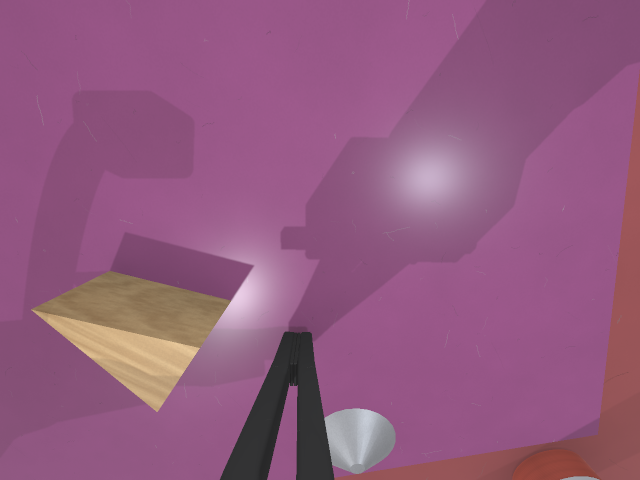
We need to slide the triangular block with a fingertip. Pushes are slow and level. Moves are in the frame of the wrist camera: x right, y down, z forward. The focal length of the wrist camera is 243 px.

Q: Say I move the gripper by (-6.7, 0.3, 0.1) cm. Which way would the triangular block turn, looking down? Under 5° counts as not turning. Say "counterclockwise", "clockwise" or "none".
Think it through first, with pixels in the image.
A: The push goes from (297, 342) to (176, 347).
In the image, it goes mostly left.
The center of mass is at (159, 330). Projected to the push's height, it's at (175, 315).
The push's line passes below the center of mass.
Pushing left, below the center of mass, turns it clockwise.
Answer: clockwise

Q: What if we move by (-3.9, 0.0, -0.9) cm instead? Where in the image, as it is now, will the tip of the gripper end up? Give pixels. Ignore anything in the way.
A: (220, 349)

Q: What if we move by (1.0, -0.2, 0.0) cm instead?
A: (315, 339)

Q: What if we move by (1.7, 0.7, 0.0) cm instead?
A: (328, 354)
